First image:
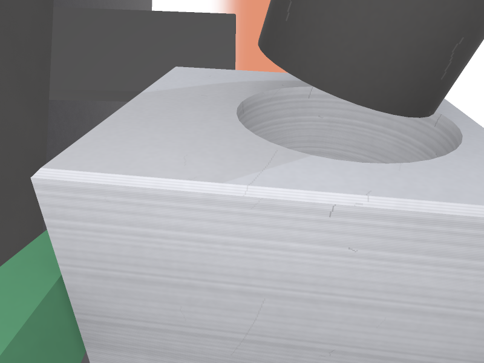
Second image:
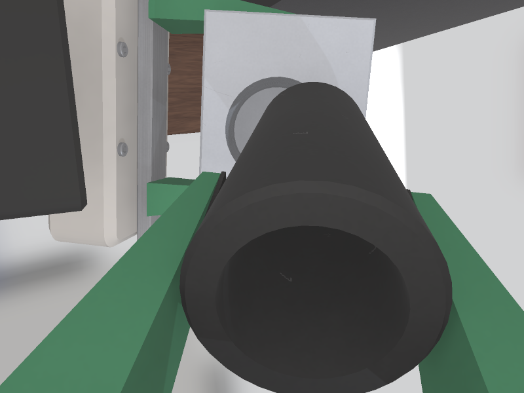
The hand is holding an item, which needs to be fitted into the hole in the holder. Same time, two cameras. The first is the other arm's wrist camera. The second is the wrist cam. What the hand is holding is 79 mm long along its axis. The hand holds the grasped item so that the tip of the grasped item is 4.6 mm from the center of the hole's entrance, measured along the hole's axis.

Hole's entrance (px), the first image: (342, 114)
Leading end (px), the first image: (345, 70)
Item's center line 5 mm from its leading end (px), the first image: (358, 42)
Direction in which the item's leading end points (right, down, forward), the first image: [-0.28, 0.77, 0.57]
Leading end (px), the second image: (311, 136)
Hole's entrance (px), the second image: (277, 130)
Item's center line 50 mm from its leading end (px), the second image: (310, 205)
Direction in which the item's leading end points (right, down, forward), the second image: [0.12, -0.41, 0.90]
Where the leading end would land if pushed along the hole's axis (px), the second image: (309, 136)
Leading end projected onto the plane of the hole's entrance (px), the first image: (340, 96)

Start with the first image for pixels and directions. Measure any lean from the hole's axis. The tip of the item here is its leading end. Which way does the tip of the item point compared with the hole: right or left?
Left

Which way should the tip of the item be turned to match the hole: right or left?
Right

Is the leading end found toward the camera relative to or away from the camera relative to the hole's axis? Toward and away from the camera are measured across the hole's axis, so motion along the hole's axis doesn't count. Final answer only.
Away

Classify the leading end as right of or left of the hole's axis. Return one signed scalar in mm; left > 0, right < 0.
0.8

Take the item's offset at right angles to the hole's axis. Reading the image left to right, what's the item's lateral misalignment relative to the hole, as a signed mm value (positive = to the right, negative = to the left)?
-0.8 mm

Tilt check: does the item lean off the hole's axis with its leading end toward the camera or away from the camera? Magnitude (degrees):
Away, 1.5 degrees

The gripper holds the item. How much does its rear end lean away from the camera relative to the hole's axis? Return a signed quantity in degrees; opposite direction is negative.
-1.5
